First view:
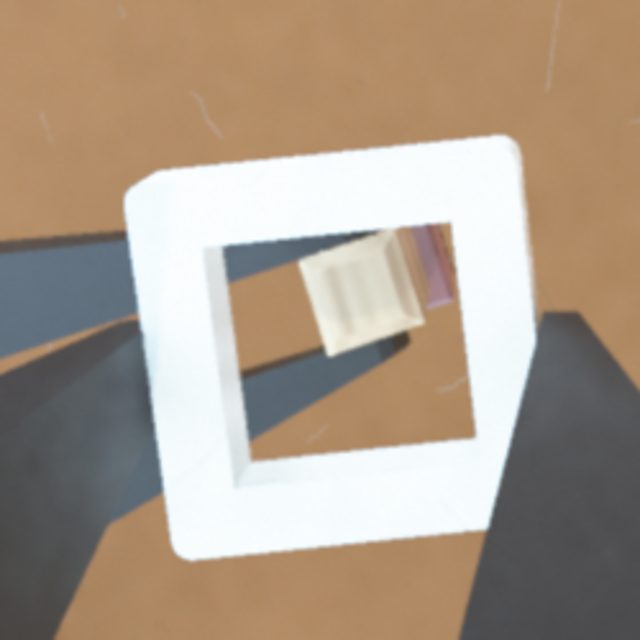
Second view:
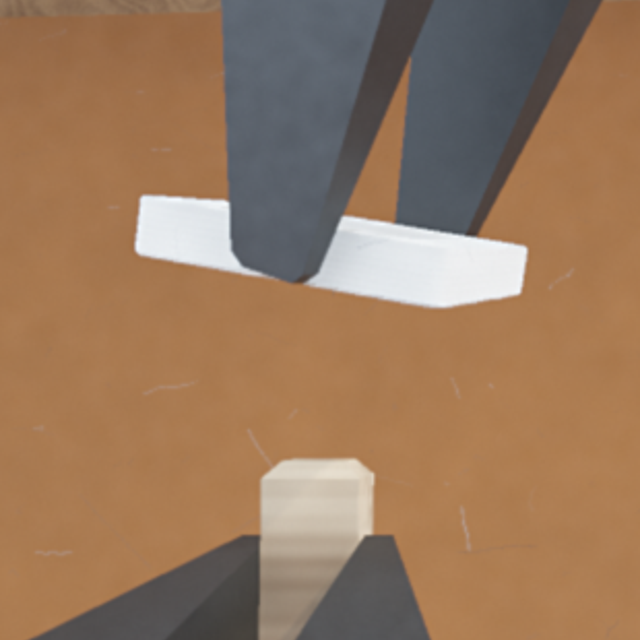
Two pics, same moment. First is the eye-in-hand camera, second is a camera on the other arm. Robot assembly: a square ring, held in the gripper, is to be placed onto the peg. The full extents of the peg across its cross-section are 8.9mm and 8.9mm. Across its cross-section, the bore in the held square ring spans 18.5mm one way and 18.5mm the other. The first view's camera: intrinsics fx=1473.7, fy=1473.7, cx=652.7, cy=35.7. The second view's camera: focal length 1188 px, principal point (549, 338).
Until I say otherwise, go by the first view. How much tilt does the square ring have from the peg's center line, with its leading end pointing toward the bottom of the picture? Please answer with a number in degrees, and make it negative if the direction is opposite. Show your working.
Leading end at (354, 335)
10 mm back along its center line: (328, 377)
If it were straight, that would be at (345, 348)
The difference has a component of 29.7 px toward the bottom of the picture
At about 14.43 px/mm, that's 29.7 / 14.43 = 2.1 mm
Its rear end leans asin(2.1 / 10) = 12° that way, so its leading end points toward the top of the picture
Answer: -12

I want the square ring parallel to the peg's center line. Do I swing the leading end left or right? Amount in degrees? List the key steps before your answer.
Leading end at (354, 335)
10 mm back along its center line: (328, 377)
If it were straight, that would be at (345, 348)
The difference has a component of 17.3 px left
At about 14.45 px/mm, that's 17.3 / 14.45 = 1.2 mm
Its rear end leans asin(1.2 / 10) = 7° that way, so its leading end points right
Answer: Left, 7°

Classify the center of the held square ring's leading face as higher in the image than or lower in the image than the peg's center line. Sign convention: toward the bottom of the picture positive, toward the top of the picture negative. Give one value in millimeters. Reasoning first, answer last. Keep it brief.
Leading end at (354, 335), peg at (360, 293)
Gap along the axis ≈ 17.7 mm
Pushed straight on, it lands at (367, 317)
Its miss has a component of 24.0 px toward the bottom of the picture
Scale that way ≈ 11.37 px/mm
Offset = 24.0 / 11.37 = 2.1 mm
Answer: 2.1

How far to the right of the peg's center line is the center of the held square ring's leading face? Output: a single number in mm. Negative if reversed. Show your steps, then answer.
Leading end at (354, 335), peg at (360, 293)
Gap along the axis ≈ 17.7 mm
Pushed straight on, it lands at (367, 317)
Its miss has a component of 6.7 px right
Scale that way ≈ 11.41 px/mm
Offset = 6.7 / 11.41 = 0.6 mm
Answer: 0.6

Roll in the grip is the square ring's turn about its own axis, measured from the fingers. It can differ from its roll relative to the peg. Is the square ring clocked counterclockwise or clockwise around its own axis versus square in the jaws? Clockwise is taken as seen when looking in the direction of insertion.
Counterclockwise

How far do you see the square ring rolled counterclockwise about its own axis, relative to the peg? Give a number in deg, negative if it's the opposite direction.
-12

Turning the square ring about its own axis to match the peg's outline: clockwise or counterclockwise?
Counterclockwise
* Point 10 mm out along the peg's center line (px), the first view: (353, 300)
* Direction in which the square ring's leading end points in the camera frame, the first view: [-0.01, -0.10, 1.00]
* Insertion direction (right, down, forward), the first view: [-0.14, 0.11, 0.98]
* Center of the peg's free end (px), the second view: (319, 460)
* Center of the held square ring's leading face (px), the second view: (344, 275)
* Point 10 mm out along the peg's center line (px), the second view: (321, 355)
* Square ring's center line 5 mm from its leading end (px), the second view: (351, 224)
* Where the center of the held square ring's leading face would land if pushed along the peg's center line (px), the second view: (342, 460)

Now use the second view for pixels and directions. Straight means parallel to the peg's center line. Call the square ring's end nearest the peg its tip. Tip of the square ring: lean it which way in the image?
Right

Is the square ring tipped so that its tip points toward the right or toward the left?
Its tip points toward the left.
